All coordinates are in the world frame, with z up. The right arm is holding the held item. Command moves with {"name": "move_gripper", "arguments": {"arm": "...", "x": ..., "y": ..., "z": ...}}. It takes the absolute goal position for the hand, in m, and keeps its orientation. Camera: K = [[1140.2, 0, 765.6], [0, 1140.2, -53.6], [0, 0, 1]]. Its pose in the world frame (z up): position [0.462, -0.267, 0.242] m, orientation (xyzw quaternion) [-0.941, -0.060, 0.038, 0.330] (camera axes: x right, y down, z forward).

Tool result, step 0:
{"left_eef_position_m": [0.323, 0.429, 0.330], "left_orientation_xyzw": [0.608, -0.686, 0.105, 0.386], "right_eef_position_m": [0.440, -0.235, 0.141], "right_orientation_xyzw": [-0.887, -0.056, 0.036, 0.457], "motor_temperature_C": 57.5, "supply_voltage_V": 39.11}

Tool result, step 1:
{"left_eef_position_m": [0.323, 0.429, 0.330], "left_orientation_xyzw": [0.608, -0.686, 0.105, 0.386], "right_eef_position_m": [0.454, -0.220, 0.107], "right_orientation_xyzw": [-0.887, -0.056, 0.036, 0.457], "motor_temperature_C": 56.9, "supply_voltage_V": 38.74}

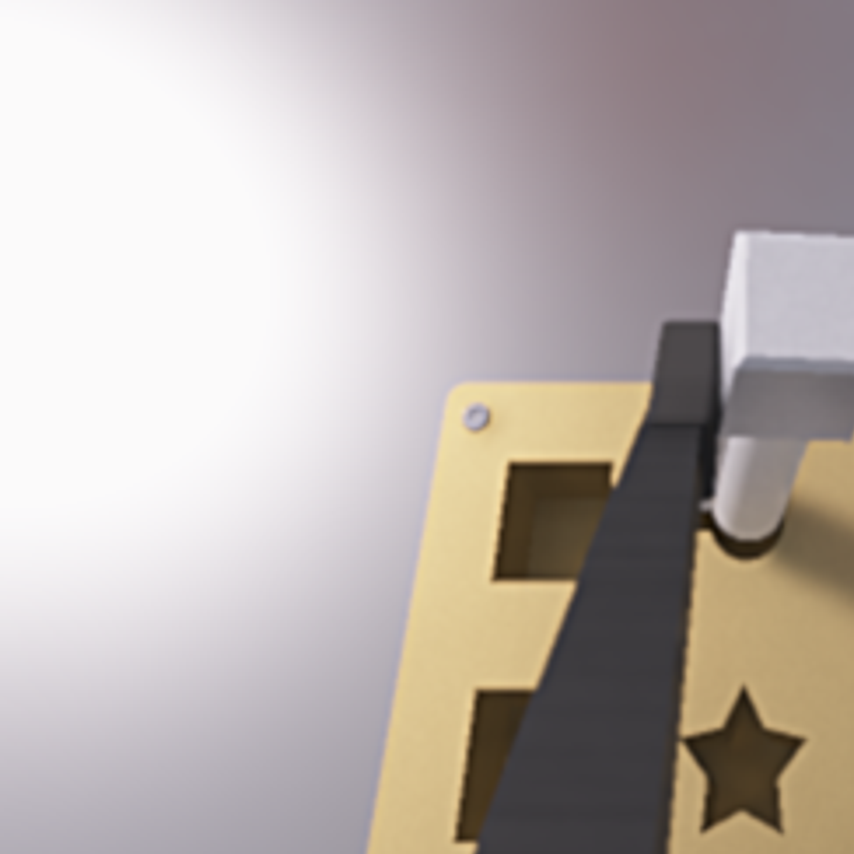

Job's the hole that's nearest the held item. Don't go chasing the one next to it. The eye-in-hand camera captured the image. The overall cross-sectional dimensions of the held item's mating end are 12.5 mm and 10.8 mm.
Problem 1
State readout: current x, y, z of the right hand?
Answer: [0.454, -0.220, 0.107]
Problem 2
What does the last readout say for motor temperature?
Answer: 56.9 C
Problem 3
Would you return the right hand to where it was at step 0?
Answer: {"name": "move_gripper", "arguments": {"arm": "right", "x": 0.440, "y": -0.235, "z": 0.141}}
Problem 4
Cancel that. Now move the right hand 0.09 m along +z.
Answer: {"name": "move_gripper", "arguments": {"arm": "right", "x": 0.454, "y": -0.220, "z": 0.197}}
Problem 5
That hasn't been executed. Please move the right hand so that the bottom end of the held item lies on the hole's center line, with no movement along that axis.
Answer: {"name": "move_gripper", "arguments": {"arm": "right", "x": 0.454, "y": -0.221, "z": 0.107}}
